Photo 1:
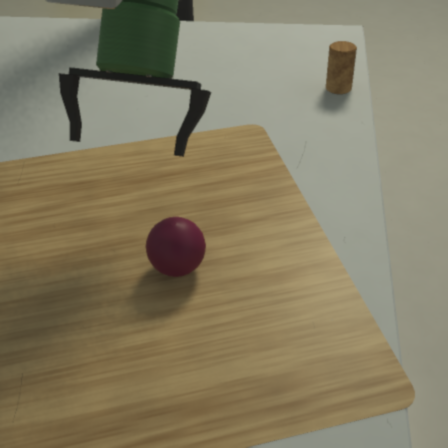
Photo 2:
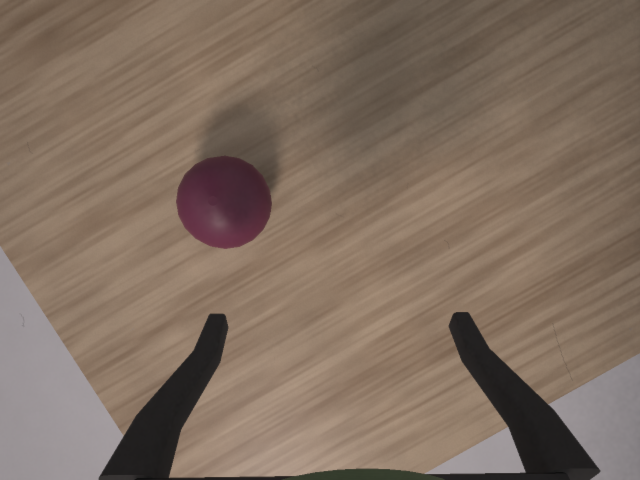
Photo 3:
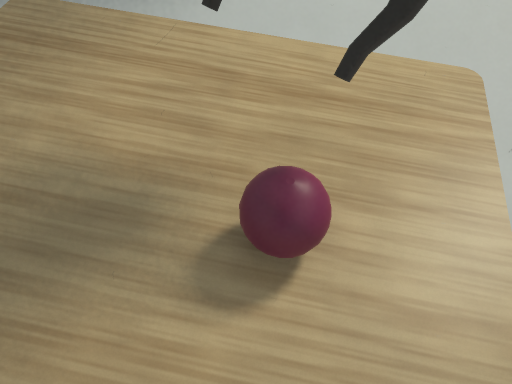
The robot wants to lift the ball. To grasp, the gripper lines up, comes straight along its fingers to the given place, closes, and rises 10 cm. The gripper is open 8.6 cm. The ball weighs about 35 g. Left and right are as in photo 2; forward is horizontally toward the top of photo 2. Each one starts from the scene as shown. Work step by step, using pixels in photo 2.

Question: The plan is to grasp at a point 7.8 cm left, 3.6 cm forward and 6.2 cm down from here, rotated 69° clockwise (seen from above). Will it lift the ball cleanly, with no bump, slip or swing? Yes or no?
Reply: Open fingertips: (158, 148) and (218, 295)
Their height above the table: 1.7 cm
Way in: clear.
The fingers overlap it by 0.6 cm from their tips.
They only catch its edge, so the first finger pushes it aside.
Answer: No

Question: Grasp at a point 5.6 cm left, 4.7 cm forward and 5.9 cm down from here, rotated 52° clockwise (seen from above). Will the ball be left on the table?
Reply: Open fingertips: (175, 138) and (277, 265)
Their height above the table: 2.0 cm
Way in: clear.
The fingers overlap it by 2.8 cm from their tips.
Width at the pads: 4.7 cm
Once gripped, the pads press on it head-on.
Weight: about 35 g
Center of mass: (225, 202)
The pads can hold that.
Answer: No

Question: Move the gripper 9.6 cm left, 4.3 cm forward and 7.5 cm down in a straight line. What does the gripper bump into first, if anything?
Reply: Path of the gripper's tip: (339, 320) to (164, 210)
Height above the table: 7.9 cm to 0.4 cm
After 10.4 cm, a finger hits the ball at (267, 220).
Answer: The ball

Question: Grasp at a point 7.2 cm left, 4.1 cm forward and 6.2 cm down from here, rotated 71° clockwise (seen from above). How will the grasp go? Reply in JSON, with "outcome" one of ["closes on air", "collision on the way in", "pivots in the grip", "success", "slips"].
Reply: Open fingertips: (172, 138) and (226, 288)
Their height above the table: 1.6 cm
Way in: clear.
The fingers overlap it by 1.6 cm from their tips.
They meet a corner or a slope.
That's too steep for friction to hold.
Answer: {"outcome": "slips"}

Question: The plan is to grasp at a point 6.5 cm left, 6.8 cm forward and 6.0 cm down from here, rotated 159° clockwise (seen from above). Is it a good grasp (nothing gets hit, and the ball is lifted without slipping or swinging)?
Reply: Open fingertips: (135, 193) and (284, 135)
Their height above the table: 1.9 cm
Way in: clear.
The fingers overlap it by 0.8 cm from their tips.
They only catch its edge, so the first finger pushes it aside.
Answer: No
